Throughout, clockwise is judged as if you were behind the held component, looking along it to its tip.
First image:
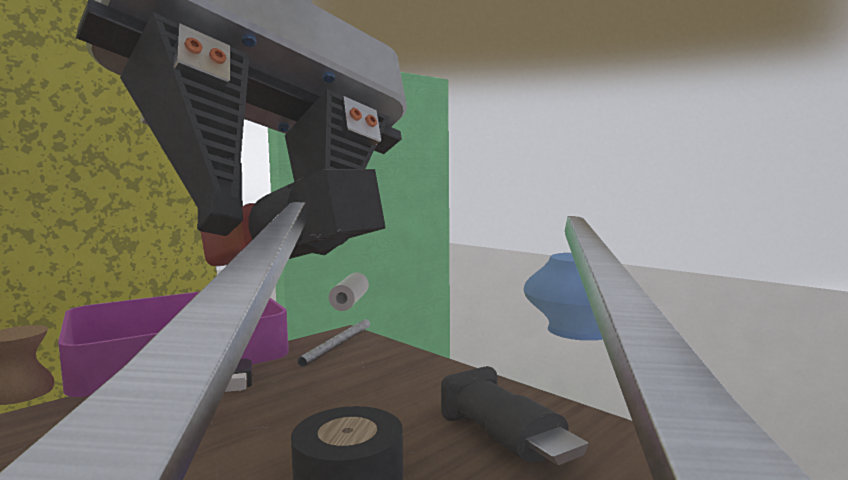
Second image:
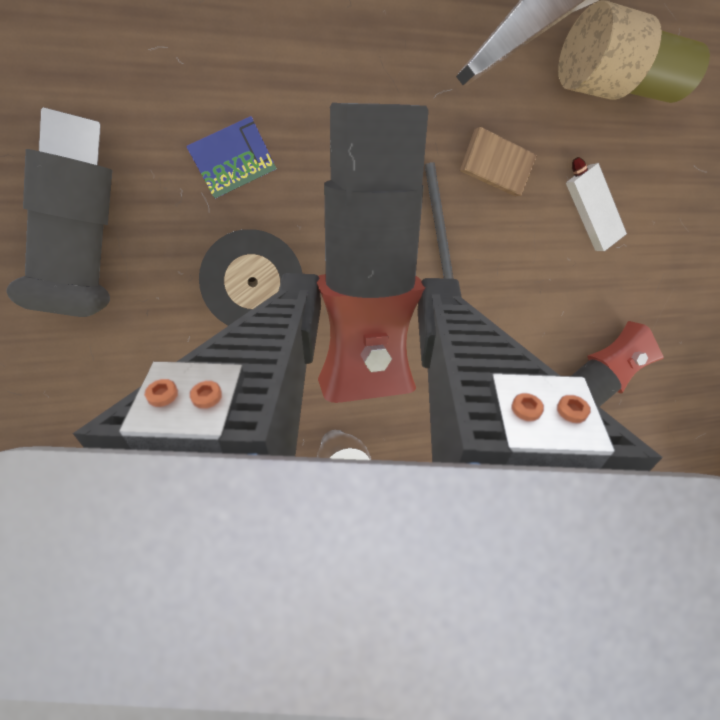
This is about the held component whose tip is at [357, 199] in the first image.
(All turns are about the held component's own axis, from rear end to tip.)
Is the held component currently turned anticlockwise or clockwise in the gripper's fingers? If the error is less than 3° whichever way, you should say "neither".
Clockwise
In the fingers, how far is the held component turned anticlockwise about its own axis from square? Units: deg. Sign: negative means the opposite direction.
-17
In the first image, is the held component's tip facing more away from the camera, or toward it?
Toward
